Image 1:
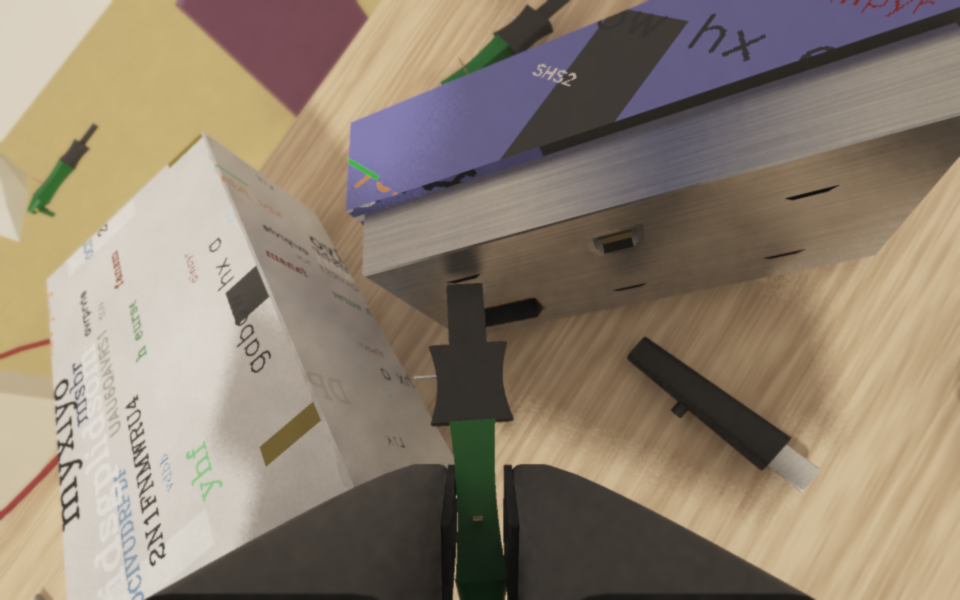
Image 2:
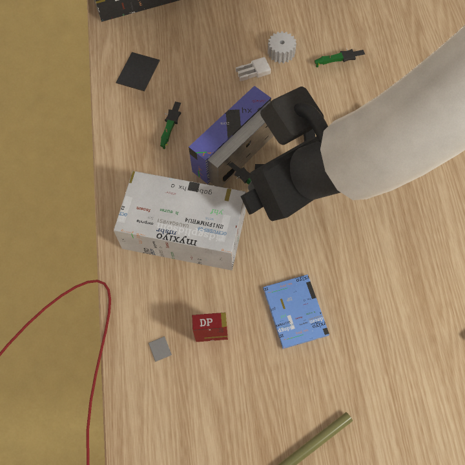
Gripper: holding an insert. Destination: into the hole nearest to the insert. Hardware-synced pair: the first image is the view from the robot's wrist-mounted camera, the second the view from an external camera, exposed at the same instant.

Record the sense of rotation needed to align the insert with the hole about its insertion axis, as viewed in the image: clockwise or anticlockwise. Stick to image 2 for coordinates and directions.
anticlockwise
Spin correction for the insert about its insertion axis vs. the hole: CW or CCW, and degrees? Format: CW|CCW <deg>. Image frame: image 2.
CCW 23
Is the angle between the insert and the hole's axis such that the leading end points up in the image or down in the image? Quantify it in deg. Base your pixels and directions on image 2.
0 degrees
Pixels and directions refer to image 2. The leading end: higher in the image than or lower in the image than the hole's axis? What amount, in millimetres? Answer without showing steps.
0 mm
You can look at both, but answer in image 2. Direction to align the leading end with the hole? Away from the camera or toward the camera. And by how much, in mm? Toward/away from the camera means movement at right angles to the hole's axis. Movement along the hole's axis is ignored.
0 mm
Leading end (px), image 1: (464, 284)
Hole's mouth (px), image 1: (464, 279)
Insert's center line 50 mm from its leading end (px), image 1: (479, 537)
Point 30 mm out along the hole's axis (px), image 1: (472, 416)
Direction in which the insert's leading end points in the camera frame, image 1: [-0.07, -0.92, 0.38]
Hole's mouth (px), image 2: (228, 163)
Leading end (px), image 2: (229, 163)
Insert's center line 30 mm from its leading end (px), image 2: (249, 179)
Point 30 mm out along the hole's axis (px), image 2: (248, 178)
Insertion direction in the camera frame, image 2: [-0.74, -0.61, 0.28]
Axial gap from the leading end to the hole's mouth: 1 mm
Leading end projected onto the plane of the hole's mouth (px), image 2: (228, 163)
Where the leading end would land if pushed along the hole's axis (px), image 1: (464, 279)
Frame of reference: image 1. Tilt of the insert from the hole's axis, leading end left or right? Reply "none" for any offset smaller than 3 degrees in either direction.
none
